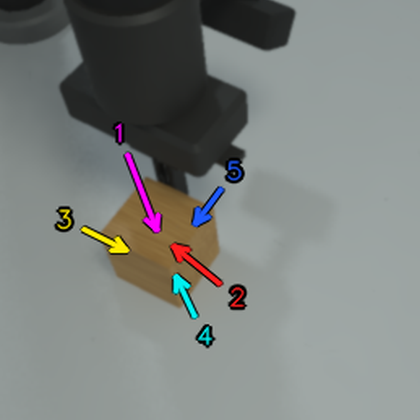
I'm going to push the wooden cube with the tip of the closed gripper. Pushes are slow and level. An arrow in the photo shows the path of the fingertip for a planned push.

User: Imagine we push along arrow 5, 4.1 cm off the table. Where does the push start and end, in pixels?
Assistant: From (220, 189) to (195, 223)

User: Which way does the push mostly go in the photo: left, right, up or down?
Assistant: down

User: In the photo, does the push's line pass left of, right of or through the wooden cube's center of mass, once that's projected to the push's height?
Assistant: Right of it

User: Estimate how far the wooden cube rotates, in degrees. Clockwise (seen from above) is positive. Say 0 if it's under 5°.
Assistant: 15
